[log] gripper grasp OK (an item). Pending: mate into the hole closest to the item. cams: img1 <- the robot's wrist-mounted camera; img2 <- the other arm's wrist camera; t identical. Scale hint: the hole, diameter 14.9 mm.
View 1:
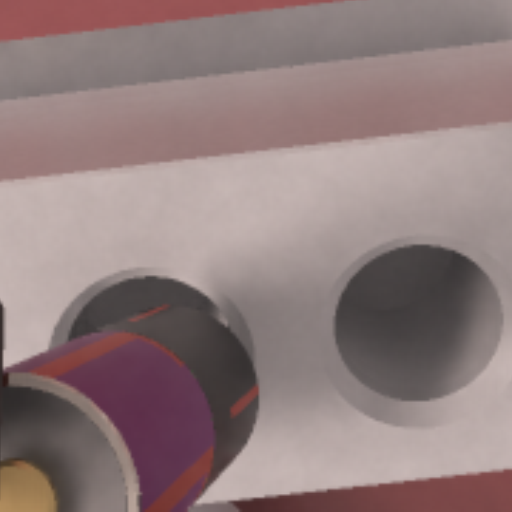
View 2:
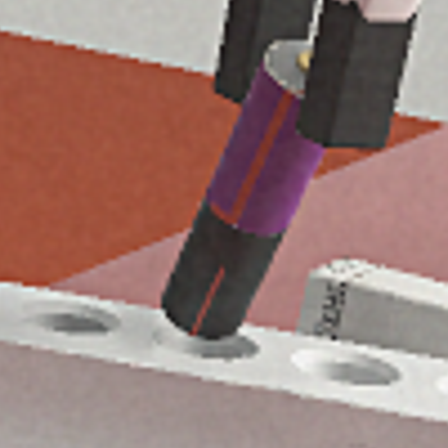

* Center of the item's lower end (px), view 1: [175, 392]
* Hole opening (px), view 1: [151, 364]
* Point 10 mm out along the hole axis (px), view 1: [159, 424]
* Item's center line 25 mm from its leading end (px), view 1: [111, 437]
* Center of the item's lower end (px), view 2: [200, 311]
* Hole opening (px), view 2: [205, 341]
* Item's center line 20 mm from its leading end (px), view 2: [241, 221]
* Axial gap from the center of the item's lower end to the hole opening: 5 mm
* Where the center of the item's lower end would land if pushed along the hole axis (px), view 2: [195, 339]
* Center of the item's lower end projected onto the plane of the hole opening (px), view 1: [170, 364]
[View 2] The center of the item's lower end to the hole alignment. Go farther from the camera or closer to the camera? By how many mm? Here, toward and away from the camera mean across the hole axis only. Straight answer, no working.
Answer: 0 mm
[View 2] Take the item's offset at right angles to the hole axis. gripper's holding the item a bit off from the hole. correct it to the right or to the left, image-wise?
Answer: to the right
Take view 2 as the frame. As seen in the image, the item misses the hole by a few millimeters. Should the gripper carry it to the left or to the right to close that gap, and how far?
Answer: To the right, 2 mm
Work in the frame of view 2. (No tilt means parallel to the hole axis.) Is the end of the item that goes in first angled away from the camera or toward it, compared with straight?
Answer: away
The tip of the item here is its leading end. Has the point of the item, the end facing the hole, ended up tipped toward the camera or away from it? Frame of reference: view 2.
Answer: Away from it
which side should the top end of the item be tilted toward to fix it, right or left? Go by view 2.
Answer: left
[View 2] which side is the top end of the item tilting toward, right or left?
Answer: right
